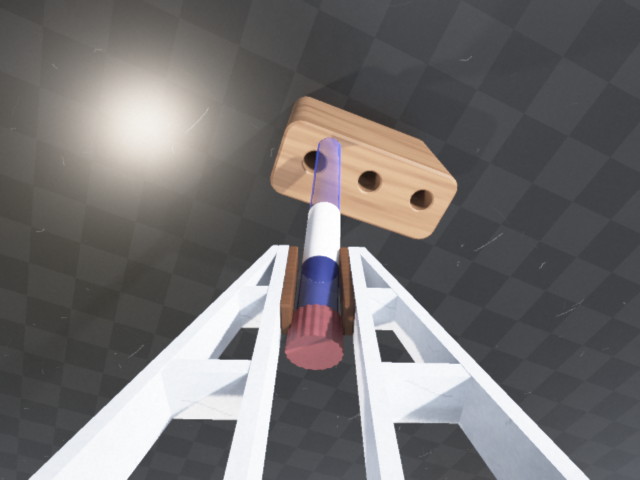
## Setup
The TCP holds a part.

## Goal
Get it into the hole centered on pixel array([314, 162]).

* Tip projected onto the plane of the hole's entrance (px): (328,141)
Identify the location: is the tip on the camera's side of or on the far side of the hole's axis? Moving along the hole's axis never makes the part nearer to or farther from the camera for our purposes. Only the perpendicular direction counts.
Camera's side
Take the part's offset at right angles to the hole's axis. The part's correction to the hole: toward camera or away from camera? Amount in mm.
Away from camera, 9 mm.
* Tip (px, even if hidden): (329,147)
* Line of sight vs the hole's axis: 18 degrees
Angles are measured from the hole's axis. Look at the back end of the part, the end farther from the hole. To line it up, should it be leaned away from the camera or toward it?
Toward it
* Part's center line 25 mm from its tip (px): (327,177)
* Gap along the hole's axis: 9 mm
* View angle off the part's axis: 25 degrees
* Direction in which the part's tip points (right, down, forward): [0.05, -0.62, 0.78]
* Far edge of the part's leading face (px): (329,157)
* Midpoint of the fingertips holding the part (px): (318,259)
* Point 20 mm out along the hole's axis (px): (313,178)
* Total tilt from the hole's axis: 9 degrees
